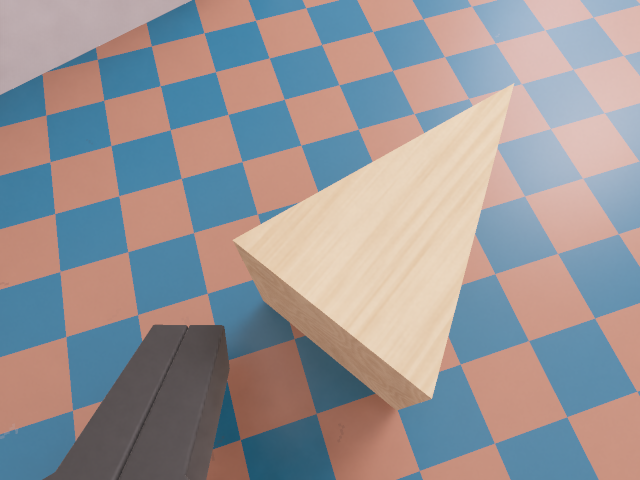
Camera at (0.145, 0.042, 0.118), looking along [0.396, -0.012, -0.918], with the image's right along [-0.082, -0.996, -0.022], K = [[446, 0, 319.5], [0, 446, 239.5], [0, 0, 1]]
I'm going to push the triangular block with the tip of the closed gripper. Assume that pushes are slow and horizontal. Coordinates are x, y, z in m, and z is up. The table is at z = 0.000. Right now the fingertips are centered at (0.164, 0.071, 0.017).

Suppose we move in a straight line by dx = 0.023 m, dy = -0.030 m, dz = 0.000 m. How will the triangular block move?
It slides, and turns clockwise by about 30° (seen from above).
